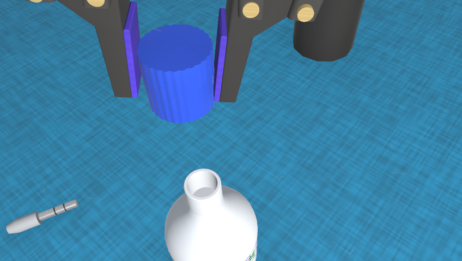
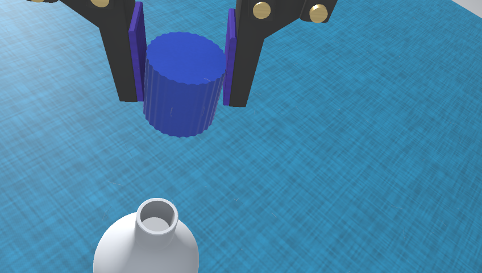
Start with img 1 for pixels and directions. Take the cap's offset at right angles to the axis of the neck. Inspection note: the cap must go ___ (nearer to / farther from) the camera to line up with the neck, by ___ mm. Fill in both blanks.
Farther from, 5 mm

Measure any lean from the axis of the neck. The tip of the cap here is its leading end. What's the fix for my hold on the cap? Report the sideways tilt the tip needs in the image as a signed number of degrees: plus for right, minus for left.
2°

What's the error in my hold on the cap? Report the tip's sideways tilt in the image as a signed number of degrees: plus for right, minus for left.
-2°

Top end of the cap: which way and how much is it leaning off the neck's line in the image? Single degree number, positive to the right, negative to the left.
2°

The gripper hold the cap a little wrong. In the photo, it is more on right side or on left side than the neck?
Left side

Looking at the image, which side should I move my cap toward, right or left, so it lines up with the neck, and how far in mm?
Right, 1 mm

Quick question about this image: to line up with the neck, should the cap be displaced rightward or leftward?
It should be displaced rightward.
